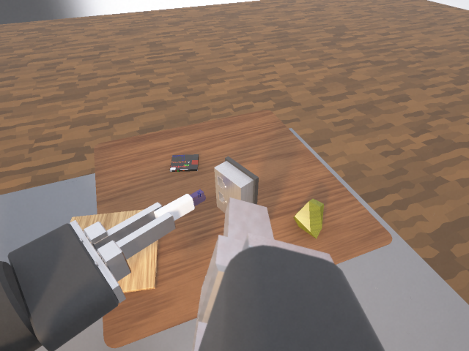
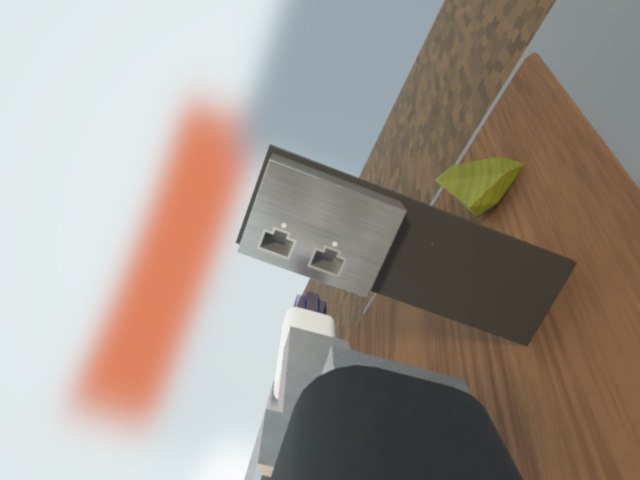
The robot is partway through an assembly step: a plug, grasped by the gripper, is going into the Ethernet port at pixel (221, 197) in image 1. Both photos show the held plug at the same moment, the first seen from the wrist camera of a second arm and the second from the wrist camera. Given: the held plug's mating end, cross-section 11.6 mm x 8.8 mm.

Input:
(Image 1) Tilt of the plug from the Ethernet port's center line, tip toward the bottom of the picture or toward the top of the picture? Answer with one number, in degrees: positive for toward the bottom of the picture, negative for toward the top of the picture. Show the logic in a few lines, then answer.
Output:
Tip at x=202, y=194
30 mm back along its center line: x=178, y=208
If it were straight, that would be at x=178, y=208
The difference has a component of 0.6 px toward the top of the picture
At about 0.99 px/mm, that's 0.6 / 0.99 = 0.6 mm
Its back end leans asin(0.6 / 30) = 1° that way, so its tip points toward the bottom of the picture
Final answer: 1

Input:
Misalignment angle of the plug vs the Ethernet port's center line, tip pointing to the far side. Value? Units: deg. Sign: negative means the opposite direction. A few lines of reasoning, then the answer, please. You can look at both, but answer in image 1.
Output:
If it were straight, the plug would be seen about 67° from end-on
It's seen about 68° from end-on
Its back end leans 68 - 67 = 1° to the far side, so its tip points to the near side
Final answer: -1

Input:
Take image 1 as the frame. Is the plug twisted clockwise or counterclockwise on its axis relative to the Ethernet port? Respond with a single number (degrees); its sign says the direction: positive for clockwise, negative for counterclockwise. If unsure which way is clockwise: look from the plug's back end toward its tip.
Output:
-5

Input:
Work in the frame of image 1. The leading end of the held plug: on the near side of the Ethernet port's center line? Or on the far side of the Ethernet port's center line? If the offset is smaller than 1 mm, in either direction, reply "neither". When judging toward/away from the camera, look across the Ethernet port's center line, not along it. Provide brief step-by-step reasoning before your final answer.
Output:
Image 1: tip at x=202, y=194, Ethernet port at x=221, y=197
Image 2: tip at x=309, y=304, Ethernet port at x=327, y=262
Let g be the gap along the axis, d the offset away from image 1's camera, and s the offset downward in image 1
s ≈ -12.3 mm
In image 1 it looks 14.9 mm out along the axis: 0.9 g + 0.43 d + 0.01 s = 14.9
In image 2 it looks 15.8 mm out along the axis: 0.36 g + 0.84 d - 0.4 s = 15.8
Solving: g = 13.2 mm, d = 7.3 mm
Final answer: far side
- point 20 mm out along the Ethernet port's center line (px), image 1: x=206, y=206
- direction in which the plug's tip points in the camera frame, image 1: [0.76, -0.42, 0.49]
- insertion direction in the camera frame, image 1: [0.75, -0.43, 0.50]
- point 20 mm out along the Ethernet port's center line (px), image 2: x=328, y=282
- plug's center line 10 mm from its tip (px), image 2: x=308, y=317
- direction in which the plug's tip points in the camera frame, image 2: [0.01, -0.35, 0.94]
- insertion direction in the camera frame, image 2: [0.00, -0.32, 0.95]
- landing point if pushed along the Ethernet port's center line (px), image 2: x=309, y=290
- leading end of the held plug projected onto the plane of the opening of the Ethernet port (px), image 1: x=212, y=188
